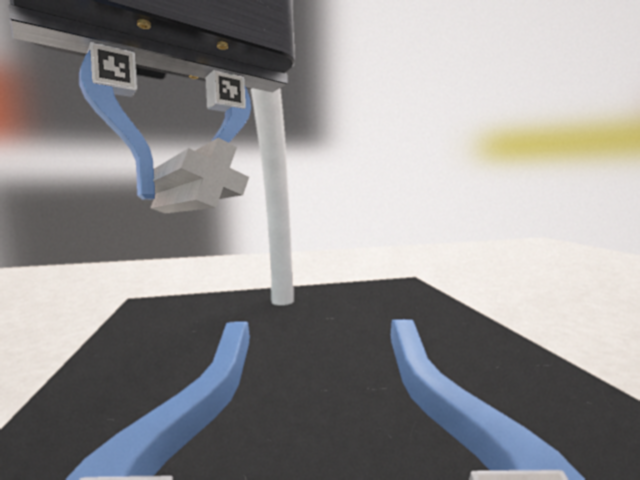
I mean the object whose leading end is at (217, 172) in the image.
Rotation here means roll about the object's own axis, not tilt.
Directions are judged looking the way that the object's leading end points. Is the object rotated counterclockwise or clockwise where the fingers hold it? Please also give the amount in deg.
Counterclockwise, 22°
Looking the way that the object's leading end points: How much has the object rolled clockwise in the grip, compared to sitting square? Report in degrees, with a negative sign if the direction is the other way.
-22
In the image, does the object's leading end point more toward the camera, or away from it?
Toward
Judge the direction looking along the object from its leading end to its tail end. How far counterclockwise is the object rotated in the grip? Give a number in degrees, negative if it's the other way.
-22
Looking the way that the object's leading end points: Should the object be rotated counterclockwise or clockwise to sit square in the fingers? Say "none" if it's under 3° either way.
Clockwise
